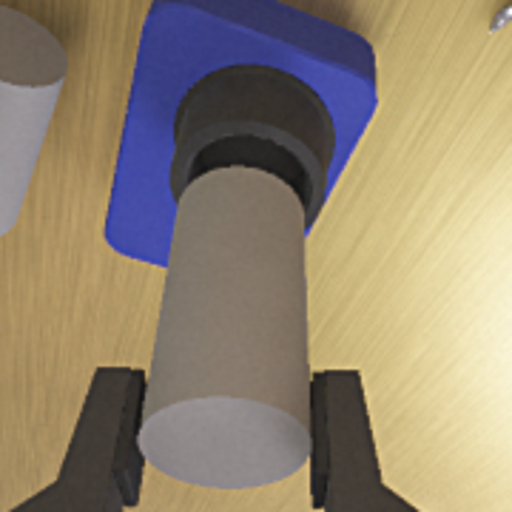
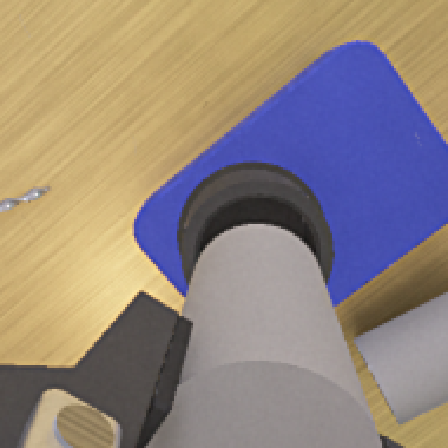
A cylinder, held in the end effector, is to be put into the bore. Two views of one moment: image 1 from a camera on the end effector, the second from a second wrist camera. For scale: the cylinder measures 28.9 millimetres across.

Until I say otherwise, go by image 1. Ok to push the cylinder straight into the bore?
Not yet. Tilt the cylinder's tail end 2.9° to the left and 3.6° further from the camera, pivoting on its tip. Move the cylinder 0.5 mm to the right and 2.8 mm further from the camera. Then guide it straight in.
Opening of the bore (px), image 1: [247, 189]
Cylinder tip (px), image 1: [240, 221]
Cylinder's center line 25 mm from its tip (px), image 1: [235, 300]
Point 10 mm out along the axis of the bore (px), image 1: [243, 217]
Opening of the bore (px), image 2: [257, 256]
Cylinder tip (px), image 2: [256, 286]
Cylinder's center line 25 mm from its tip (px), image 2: [257, 337]
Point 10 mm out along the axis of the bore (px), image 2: [261, 269]
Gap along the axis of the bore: 14.5 mm
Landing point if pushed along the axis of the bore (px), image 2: [251, 266]
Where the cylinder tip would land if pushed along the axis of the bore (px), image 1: [246, 180]
